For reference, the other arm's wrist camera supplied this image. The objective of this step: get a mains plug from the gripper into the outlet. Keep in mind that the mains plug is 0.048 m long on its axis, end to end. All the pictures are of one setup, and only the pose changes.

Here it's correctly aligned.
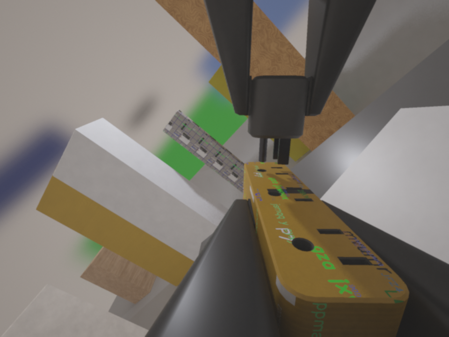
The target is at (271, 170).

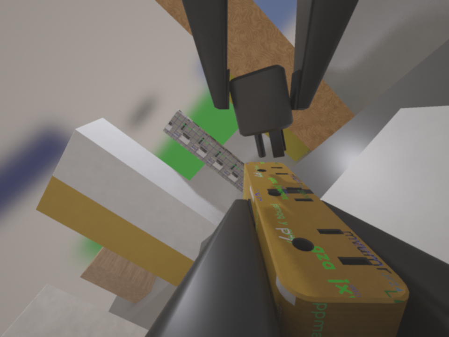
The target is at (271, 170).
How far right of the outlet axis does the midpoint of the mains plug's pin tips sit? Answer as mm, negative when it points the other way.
0
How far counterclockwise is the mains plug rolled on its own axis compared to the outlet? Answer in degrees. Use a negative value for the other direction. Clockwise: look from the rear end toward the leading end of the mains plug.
-20
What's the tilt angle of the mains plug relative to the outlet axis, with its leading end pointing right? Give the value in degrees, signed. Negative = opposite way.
+15
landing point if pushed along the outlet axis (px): (270, 170)

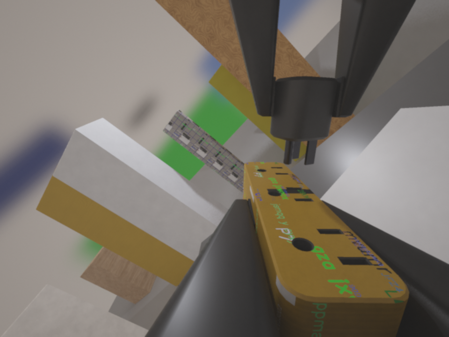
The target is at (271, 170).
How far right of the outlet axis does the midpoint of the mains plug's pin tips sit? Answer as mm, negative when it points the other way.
+14
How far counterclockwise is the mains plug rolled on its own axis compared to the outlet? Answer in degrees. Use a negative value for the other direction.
+24
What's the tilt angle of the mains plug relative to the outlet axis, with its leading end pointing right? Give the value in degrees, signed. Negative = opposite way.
-1
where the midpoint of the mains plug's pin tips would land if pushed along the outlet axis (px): (293, 170)

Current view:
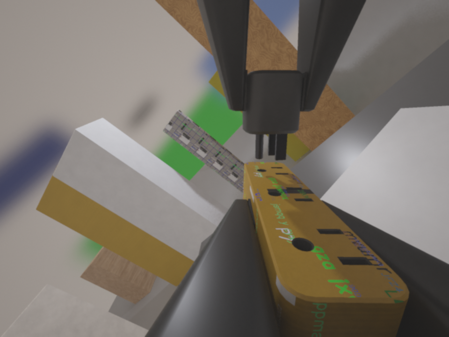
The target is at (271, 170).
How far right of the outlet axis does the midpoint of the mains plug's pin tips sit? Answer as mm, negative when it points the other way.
-2
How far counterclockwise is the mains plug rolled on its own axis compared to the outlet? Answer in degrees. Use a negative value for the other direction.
+8
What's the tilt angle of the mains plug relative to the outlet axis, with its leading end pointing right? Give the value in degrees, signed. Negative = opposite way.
+2
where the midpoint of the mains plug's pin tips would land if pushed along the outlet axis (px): (267, 170)

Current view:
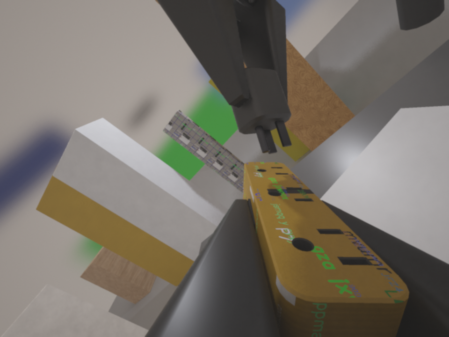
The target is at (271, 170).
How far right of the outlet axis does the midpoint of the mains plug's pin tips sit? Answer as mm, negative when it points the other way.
+1
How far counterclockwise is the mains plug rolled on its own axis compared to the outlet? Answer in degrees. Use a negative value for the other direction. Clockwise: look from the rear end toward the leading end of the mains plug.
+32
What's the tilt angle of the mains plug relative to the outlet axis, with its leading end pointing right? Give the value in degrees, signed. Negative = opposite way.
+21
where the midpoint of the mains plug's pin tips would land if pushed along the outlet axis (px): (272, 172)

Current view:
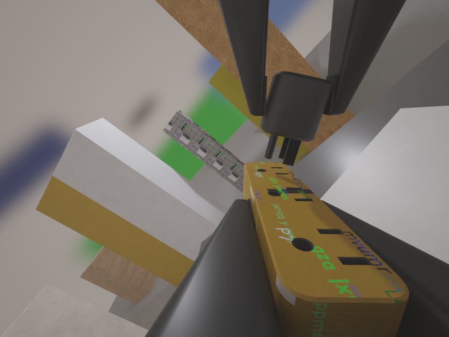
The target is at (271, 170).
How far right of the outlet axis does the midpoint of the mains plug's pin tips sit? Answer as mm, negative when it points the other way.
+3
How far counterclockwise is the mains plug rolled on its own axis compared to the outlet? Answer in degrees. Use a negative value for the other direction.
-3
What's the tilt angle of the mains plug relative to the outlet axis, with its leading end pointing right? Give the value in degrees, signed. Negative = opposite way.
-12
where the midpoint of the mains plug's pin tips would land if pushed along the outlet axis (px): (276, 170)

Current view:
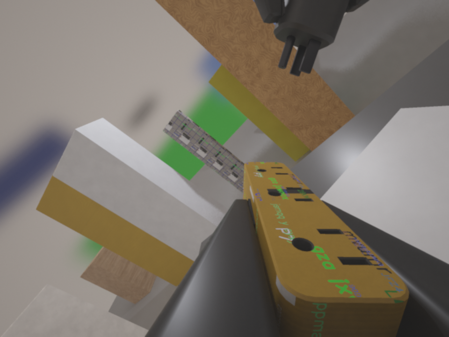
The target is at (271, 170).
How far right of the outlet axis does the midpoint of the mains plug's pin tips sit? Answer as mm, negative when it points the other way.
+7
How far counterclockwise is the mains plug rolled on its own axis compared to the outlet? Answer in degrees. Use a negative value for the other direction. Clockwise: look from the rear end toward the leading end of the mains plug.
+7
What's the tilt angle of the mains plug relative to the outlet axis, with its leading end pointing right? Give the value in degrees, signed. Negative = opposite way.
-14
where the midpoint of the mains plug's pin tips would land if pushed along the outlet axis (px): (282, 168)

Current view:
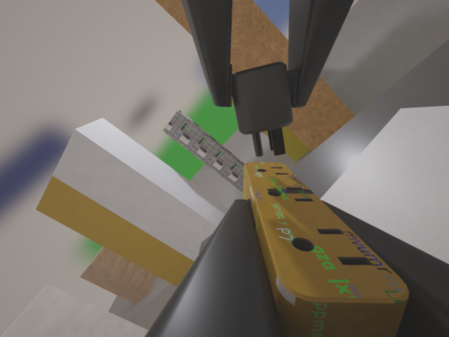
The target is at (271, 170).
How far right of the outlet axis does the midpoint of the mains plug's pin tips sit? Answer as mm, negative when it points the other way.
-2
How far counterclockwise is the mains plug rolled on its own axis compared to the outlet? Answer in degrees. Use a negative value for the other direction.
-2
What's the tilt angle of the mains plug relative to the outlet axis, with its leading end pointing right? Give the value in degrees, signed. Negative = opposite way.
+13
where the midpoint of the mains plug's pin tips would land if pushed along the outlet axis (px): (268, 171)
